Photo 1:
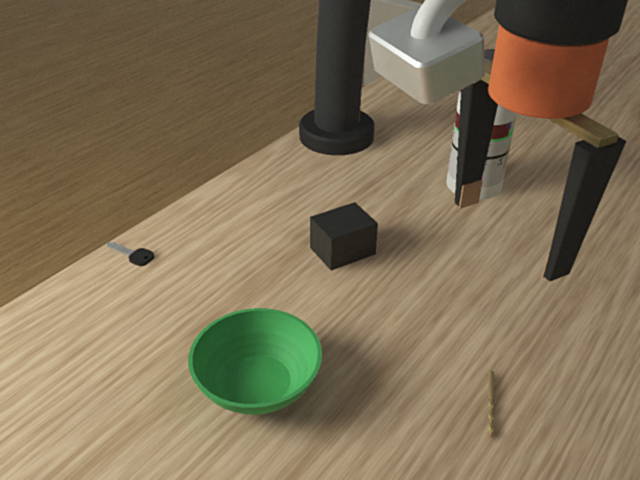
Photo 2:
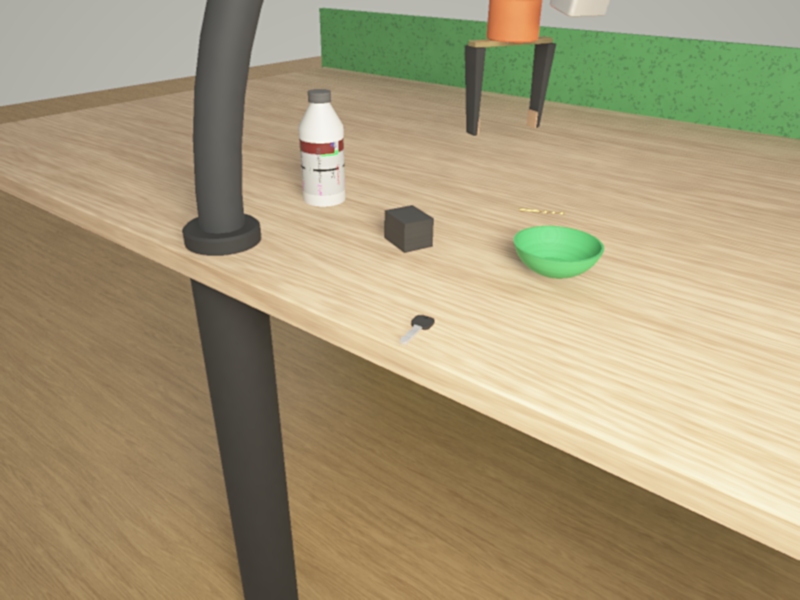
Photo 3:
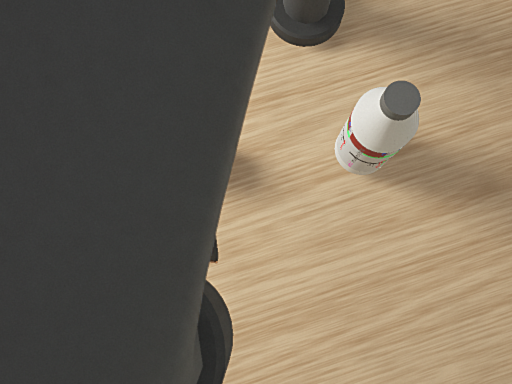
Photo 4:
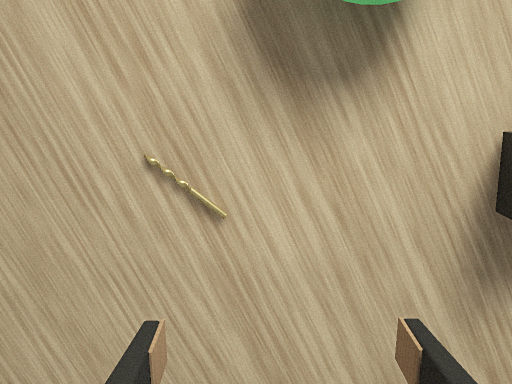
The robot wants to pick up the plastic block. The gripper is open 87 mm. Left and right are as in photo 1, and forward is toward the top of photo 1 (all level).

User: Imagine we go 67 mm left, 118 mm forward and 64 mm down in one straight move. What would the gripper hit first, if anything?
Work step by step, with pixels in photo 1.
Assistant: Path of the gripper's tip: (507, 237) to (392, 214)
Height above the table: 108 mm to 44 mm
Nothing is in the way.
Answer: Nothing
